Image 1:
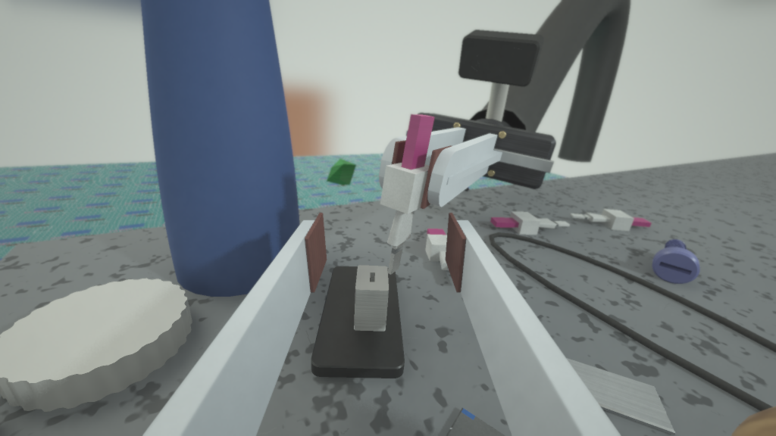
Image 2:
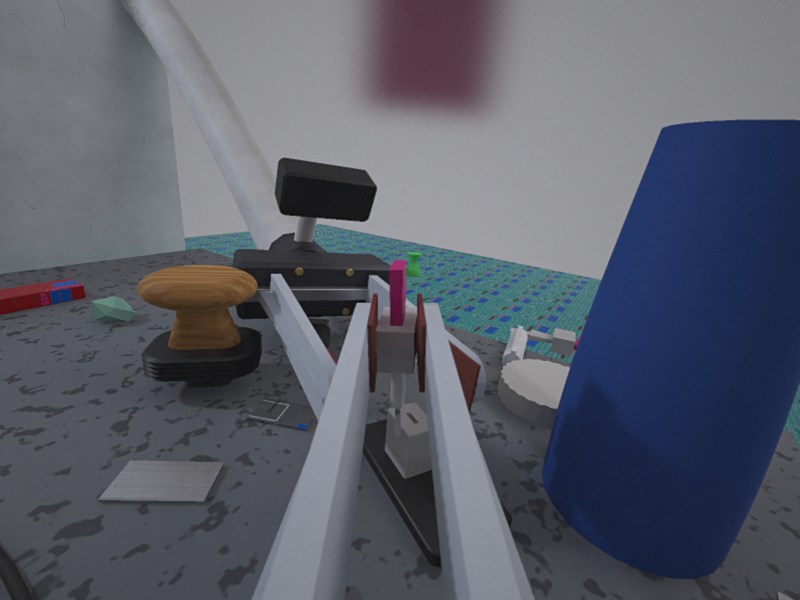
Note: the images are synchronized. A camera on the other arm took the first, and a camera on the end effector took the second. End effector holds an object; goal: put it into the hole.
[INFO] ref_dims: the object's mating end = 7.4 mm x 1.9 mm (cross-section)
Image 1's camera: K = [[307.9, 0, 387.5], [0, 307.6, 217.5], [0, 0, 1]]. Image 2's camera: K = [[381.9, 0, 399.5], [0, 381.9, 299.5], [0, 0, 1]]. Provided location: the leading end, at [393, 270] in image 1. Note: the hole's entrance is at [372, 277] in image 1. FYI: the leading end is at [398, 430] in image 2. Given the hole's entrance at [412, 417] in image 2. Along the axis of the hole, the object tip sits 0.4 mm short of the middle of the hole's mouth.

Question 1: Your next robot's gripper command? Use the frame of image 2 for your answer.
Swing the object's rear end 4° right and 3° farther from the camera, pivoting on its leading end. Roll it 34° counterclockwise, as seen from its rear end. Shift the object 5.2 mm right and 9.6 mm farther from the camera. Then guide it straight in.
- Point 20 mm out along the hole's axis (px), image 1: [374, 236]
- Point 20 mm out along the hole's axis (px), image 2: [416, 376]
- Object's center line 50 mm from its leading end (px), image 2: [398, 317]
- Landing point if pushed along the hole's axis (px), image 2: [398, 431]
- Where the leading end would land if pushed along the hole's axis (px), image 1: [393, 271]
